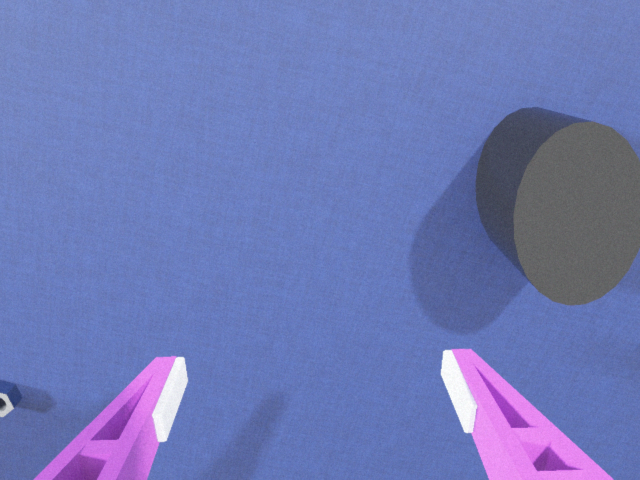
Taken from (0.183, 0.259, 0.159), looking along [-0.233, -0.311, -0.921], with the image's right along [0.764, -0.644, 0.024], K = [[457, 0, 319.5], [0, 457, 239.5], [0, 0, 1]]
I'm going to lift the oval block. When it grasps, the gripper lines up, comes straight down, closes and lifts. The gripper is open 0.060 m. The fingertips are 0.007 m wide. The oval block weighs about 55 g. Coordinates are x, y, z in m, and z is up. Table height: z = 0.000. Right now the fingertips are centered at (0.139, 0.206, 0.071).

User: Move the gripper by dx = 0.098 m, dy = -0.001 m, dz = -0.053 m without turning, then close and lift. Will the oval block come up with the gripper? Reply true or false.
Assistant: false

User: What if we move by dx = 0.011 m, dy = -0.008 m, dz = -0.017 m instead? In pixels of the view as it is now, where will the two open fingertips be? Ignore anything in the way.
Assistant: (252, 320) and (475, 315)

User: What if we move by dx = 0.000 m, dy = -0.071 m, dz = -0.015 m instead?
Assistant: (366, 476) and (556, 470)

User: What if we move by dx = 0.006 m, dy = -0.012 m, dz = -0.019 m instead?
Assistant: (250, 339) and (465, 334)

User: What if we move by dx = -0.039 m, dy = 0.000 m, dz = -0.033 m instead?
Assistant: (126, 367) and (314, 362)

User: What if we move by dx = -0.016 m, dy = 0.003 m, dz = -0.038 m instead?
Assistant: (174, 310) and (363, 306)

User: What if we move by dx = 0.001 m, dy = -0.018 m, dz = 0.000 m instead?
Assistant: (243, 412) and (486, 405)

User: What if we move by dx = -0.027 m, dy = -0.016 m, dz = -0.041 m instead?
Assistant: (195, 361) and (371, 357)
